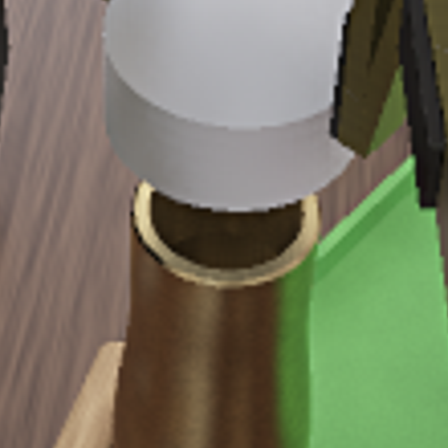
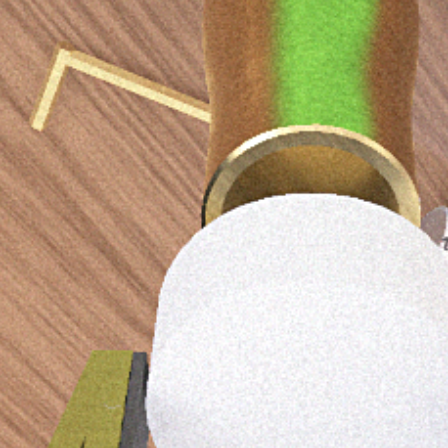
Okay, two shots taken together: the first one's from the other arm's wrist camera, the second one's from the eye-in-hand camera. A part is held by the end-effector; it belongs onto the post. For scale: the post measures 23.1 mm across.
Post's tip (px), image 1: [226, 208]
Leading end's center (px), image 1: [232, 115]
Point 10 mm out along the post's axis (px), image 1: [230, 152]
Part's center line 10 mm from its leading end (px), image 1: [237, 51]
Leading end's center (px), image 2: [311, 321]
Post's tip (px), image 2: [310, 224]
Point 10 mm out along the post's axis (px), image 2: [310, 281]
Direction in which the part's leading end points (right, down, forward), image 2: [0.00, -0.68, 0.73]
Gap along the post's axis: 16.4 mm
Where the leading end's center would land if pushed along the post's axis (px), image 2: [311, 225]
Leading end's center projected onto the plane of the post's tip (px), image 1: [226, 209]
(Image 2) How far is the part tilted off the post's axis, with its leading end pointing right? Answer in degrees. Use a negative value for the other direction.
0
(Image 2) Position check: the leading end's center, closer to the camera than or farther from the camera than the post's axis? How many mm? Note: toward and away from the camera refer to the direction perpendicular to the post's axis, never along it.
0.1 mm farther
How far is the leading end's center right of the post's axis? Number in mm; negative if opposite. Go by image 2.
0.0
